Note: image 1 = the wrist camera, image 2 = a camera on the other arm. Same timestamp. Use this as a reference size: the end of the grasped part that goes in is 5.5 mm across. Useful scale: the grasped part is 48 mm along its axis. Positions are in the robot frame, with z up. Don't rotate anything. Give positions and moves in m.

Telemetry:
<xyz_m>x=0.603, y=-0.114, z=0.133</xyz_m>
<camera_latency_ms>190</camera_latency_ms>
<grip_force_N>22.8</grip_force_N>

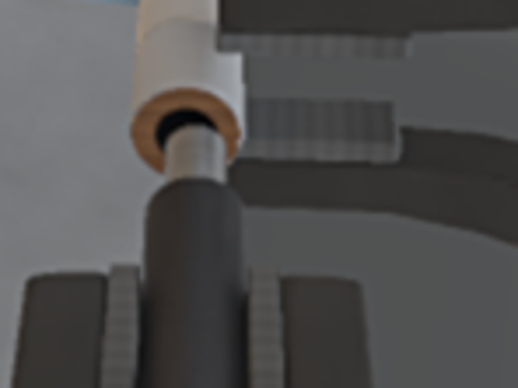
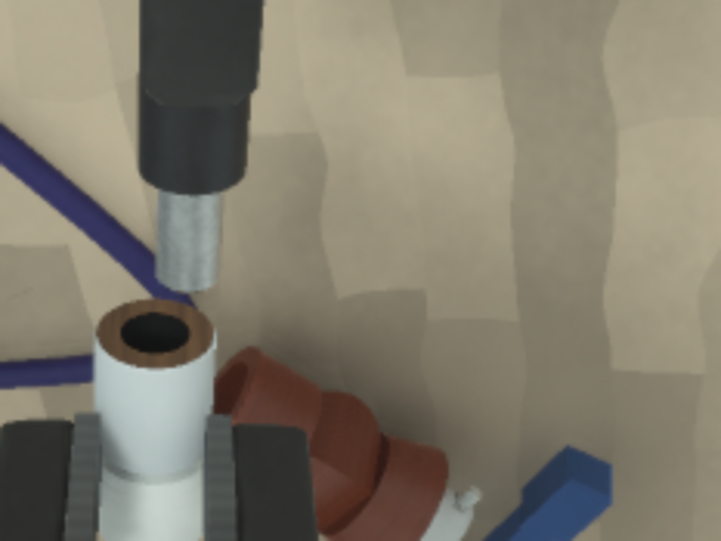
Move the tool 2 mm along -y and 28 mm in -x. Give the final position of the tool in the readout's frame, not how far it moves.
x=0.575, y=-0.116, z=0.133
